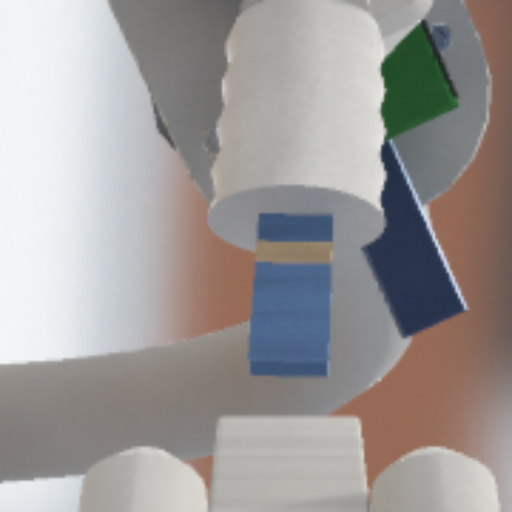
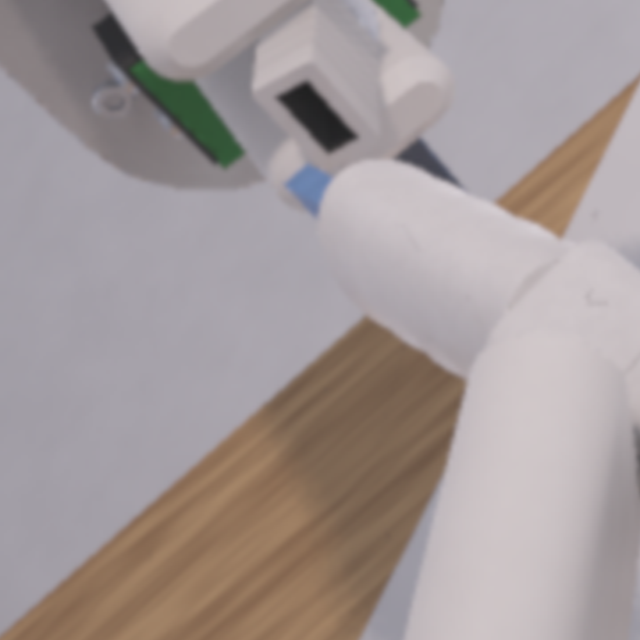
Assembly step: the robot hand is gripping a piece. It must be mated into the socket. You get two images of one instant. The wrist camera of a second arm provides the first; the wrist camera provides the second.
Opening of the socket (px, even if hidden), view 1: [288, 452]
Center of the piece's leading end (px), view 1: [288, 369]
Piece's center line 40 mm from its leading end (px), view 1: [305, 36]
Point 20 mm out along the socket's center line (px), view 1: [288, 334]
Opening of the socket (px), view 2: [317, 117]
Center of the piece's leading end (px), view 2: [319, 200]
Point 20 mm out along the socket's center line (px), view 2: [313, 260]
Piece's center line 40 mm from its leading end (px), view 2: [585, 352]
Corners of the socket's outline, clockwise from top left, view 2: [274, 96], [307, 78], [360, 138], [328, 155]
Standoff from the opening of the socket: 12.5 mm
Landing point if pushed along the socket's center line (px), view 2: [322, 116]
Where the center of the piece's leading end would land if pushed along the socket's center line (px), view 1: [288, 448]

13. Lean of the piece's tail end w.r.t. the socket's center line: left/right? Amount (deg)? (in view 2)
Right, 23 degrees

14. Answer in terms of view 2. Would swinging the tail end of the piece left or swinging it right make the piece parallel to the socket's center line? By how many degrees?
Left, 23 degrees

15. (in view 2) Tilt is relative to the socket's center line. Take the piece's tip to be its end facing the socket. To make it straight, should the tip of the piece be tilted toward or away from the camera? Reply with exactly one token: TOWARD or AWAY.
TOWARD

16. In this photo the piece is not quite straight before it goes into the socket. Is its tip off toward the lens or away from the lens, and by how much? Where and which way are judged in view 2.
Away from the lens, 22°

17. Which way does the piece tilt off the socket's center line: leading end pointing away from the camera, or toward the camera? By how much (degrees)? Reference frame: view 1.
Away, 32 degrees
